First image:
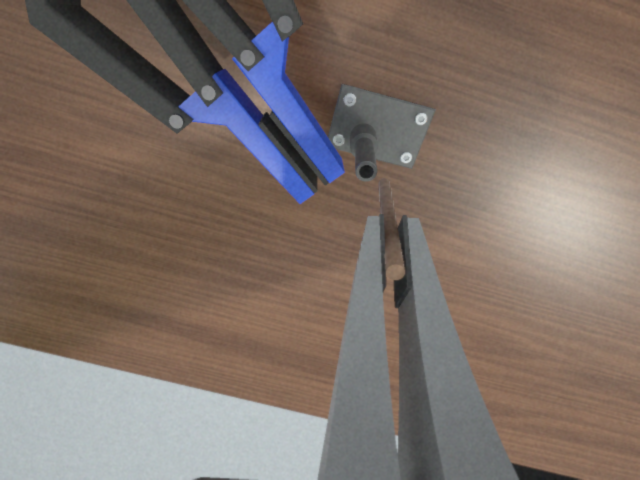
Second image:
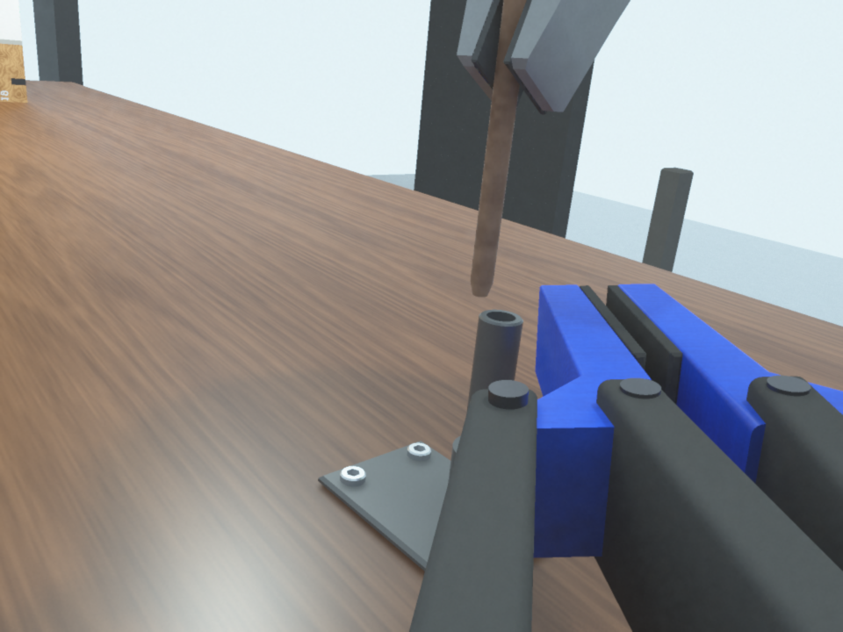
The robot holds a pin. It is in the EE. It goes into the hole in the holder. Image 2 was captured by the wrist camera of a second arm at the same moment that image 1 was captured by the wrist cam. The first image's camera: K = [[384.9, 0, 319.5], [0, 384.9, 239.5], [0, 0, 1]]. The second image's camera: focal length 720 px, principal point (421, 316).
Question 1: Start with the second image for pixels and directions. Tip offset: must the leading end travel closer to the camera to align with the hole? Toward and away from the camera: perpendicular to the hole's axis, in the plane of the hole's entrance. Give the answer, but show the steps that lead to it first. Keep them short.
The second image: leading end at (480, 294), hole at (501, 316)
The first image: leading end at (384, 181), hole at (366, 171)
Let g be the gap along the axis, d the offset away from the second image's camera, and s the offset to the right in the second image
s ≈ -4.7 mm
In the second image it looks 3.8 mm out along the axis: 0.95 g + 0.32 d + 0.01 s = 3.8
In the first image it looks 4.6 mm out along the axis: 0.39 g + 0.87 d + 0.3 s = 4.6
Solving: g = 2.0 mm, d = 6.0 mm
Final answer: yes

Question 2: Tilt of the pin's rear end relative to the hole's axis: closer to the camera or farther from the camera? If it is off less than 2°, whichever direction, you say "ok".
closer

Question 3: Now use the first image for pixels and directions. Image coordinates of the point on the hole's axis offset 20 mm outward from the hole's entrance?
(368, 194)

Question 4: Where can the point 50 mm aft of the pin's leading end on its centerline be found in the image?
(392, 245)

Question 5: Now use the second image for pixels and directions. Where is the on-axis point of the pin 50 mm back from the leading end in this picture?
(513, 27)

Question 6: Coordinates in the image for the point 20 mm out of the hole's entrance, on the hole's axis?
(515, 214)

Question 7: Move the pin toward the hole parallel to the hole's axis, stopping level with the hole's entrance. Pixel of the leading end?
(478, 303)

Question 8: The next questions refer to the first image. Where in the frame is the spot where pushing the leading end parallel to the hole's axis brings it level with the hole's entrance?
(383, 179)
